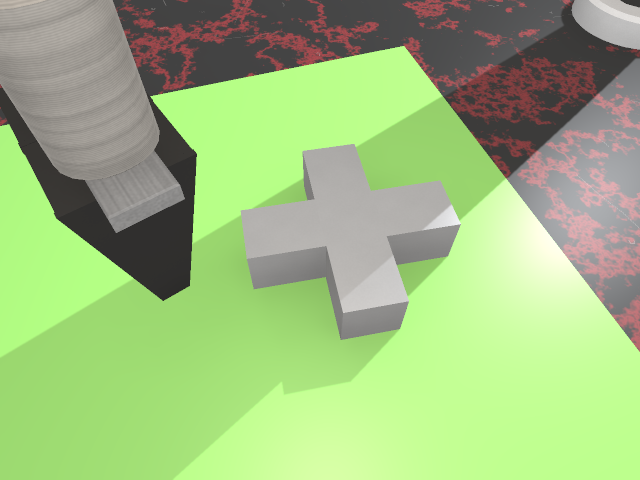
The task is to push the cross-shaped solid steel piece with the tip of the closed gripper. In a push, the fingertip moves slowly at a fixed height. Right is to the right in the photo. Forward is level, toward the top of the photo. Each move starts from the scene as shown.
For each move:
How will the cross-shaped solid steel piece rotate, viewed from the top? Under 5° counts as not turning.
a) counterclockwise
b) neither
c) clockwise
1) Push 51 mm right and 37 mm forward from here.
c
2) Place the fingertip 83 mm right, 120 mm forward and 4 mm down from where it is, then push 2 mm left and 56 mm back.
b
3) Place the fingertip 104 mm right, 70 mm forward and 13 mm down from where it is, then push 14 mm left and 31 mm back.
c
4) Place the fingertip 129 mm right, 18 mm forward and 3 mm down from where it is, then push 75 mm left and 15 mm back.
c
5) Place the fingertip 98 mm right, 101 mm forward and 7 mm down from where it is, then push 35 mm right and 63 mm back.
c
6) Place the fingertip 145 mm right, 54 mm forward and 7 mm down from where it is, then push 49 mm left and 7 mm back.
a
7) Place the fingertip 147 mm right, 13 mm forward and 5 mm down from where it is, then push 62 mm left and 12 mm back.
c
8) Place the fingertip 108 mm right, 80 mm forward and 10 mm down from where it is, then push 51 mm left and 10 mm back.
a
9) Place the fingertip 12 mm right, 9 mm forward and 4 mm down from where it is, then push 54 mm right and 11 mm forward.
a
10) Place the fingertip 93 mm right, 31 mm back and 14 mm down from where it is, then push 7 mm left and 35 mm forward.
b
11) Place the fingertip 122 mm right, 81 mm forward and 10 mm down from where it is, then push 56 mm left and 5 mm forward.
a
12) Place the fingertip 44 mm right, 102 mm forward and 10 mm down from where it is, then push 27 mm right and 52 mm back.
b
